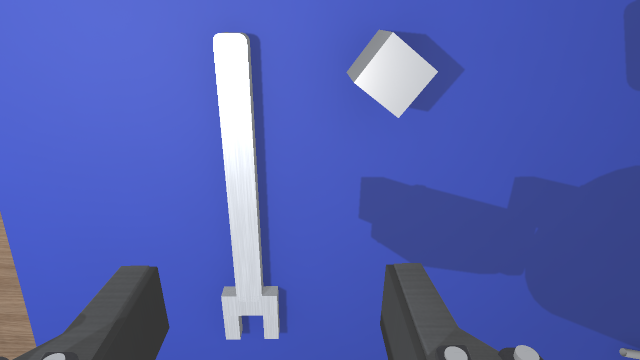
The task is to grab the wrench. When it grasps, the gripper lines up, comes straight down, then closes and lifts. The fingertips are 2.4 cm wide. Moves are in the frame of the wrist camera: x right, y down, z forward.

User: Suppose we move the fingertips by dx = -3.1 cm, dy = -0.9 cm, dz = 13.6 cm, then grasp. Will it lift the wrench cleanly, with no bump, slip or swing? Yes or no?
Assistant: Yes

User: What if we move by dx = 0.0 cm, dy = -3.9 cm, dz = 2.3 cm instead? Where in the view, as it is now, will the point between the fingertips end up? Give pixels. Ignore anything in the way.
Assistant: (282, 172)
